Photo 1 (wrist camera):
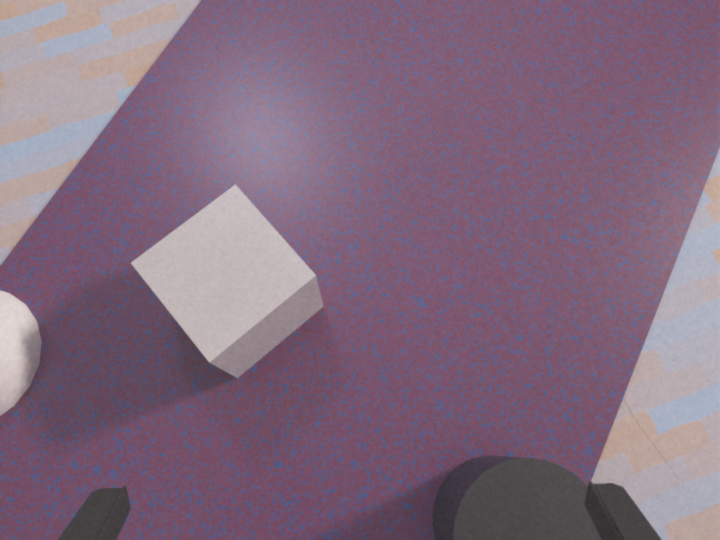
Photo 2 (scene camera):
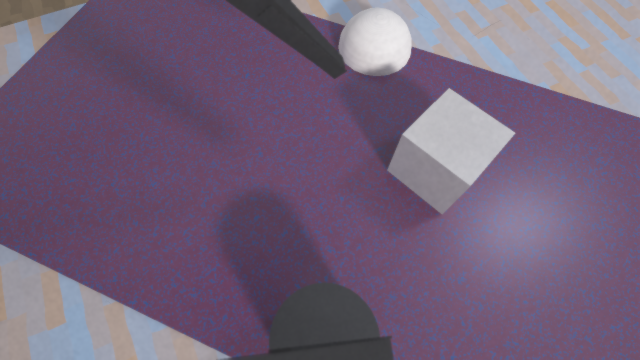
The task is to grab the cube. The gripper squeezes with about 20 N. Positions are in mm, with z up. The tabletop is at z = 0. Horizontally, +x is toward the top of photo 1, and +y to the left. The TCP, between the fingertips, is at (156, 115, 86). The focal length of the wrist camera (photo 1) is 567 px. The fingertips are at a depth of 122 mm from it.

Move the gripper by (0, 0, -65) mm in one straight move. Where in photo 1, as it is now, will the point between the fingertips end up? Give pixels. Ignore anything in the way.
(358, 478)

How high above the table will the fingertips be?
21 mm

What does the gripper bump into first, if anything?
The cylinder

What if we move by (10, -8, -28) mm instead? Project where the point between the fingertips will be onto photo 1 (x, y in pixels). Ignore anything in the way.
(388, 445)

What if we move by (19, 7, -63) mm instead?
(336, 417)
